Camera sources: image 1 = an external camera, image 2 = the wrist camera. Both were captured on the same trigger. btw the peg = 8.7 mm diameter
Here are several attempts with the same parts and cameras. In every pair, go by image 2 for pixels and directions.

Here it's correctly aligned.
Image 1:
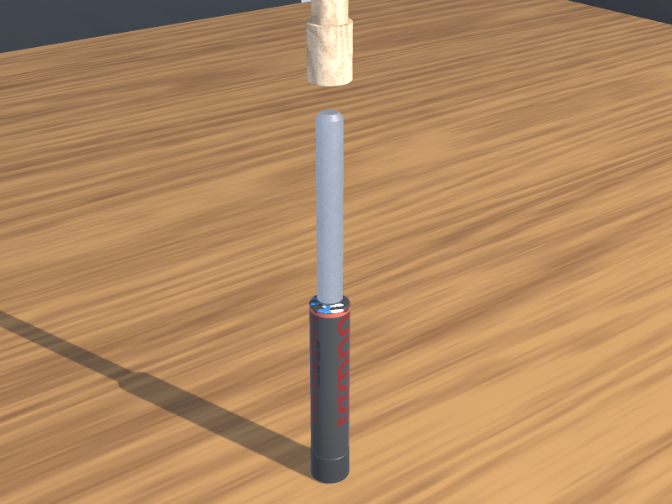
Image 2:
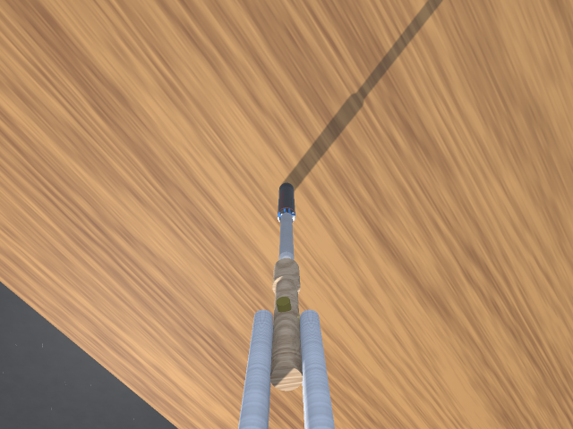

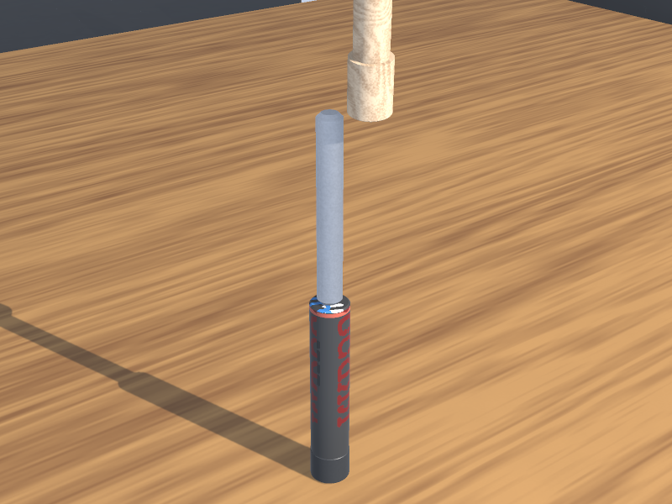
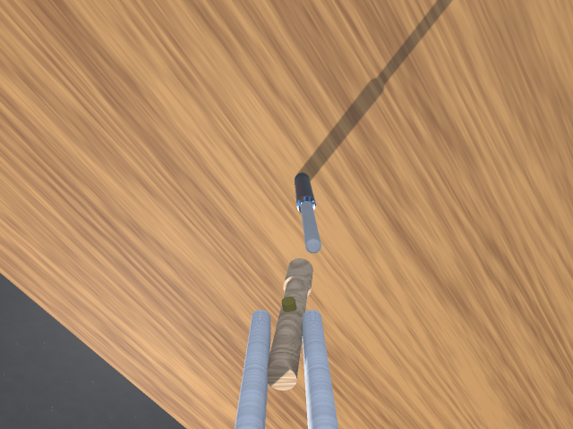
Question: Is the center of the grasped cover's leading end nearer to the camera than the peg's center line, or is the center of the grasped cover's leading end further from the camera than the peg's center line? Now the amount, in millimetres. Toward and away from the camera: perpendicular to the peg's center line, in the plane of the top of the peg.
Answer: Further, 10.8 mm

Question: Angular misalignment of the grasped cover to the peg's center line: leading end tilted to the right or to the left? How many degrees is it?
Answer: Right, 8°

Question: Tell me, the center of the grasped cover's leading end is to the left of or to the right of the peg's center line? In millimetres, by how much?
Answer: Left, 8.4 mm

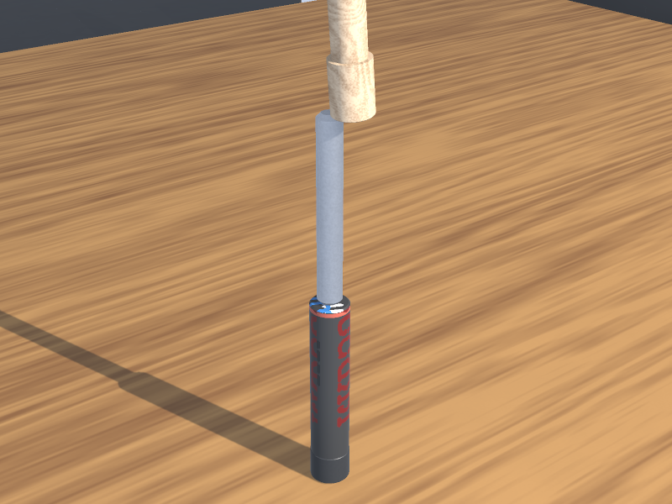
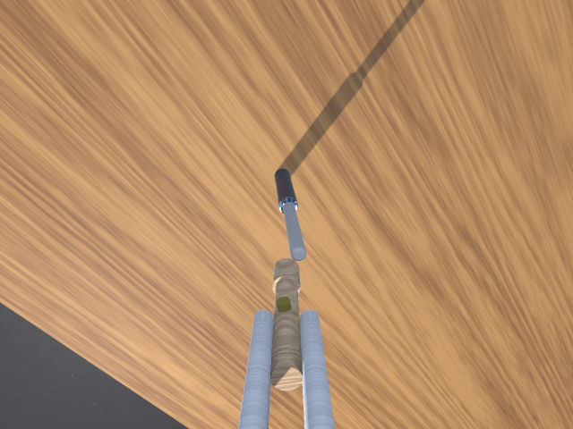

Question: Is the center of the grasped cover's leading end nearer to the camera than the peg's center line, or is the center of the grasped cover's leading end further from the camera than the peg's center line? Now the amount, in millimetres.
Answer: Further, 5.7 mm

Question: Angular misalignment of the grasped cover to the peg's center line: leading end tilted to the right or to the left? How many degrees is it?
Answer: Right, 4°

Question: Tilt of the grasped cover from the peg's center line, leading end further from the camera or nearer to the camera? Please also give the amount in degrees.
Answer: Further, 4°

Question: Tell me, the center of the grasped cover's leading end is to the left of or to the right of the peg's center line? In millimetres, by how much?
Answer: Left, 7.8 mm

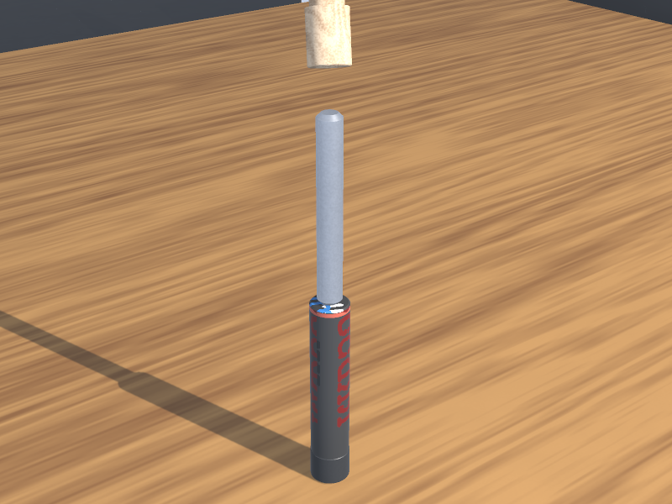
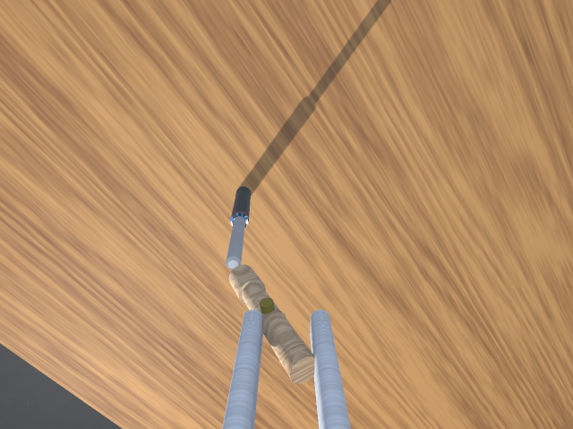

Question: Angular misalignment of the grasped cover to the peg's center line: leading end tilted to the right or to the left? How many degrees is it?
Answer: Left, 20°

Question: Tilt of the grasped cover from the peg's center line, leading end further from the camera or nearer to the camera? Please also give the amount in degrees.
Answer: Further, 5°

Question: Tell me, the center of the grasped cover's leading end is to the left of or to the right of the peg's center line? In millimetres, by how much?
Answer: Right, 5.2 mm
